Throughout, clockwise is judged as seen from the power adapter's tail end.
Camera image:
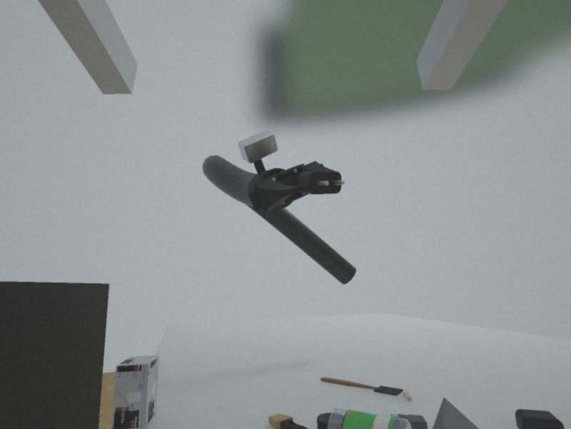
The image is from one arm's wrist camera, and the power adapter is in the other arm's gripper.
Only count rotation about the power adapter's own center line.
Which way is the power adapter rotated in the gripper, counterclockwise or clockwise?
Counterclockwise
